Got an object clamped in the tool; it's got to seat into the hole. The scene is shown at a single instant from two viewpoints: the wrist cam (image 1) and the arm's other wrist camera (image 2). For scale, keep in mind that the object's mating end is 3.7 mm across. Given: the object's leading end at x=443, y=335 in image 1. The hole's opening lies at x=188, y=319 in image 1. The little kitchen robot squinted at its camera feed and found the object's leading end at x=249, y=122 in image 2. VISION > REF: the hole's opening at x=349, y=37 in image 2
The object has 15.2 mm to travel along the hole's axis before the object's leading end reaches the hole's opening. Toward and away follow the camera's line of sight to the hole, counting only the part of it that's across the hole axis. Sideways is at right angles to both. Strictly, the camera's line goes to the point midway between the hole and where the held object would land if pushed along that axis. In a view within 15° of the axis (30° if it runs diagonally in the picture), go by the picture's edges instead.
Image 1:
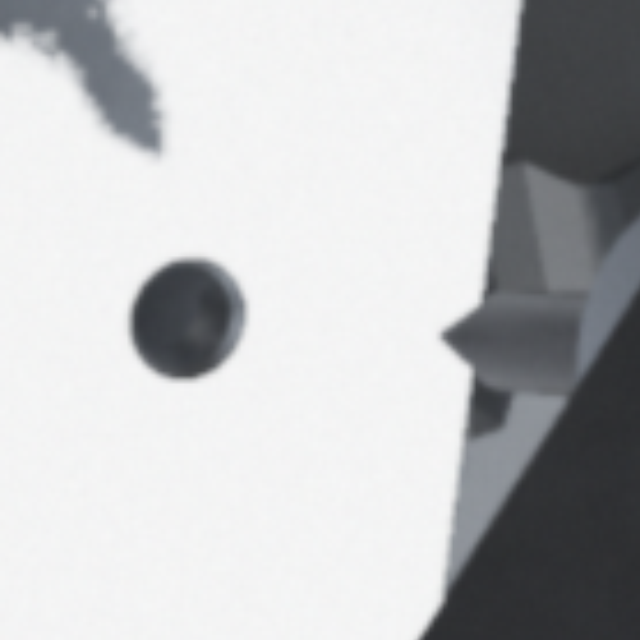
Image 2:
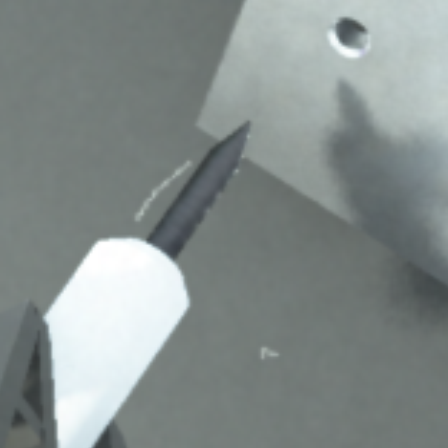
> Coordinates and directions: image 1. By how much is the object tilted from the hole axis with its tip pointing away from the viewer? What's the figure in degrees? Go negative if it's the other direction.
+5
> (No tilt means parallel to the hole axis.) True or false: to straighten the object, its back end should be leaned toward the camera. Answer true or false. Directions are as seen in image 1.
false
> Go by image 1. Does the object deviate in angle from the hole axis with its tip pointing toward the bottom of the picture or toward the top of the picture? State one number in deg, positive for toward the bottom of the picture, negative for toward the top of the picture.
+9
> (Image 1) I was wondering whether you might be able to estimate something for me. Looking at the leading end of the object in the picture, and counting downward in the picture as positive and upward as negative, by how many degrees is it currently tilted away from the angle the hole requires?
+9°
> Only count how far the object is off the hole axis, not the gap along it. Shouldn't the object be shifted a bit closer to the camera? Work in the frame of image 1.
Yes
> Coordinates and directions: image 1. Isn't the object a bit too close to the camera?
No
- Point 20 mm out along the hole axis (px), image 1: x=406, y=437
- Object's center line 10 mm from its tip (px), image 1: x=567, y=344
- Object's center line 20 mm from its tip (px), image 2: x=151, y=262
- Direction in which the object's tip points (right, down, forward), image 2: [0.56, -0.80, 0.23]
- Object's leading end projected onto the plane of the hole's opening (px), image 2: x=315, y=38
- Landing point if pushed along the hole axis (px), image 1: x=275, y=253
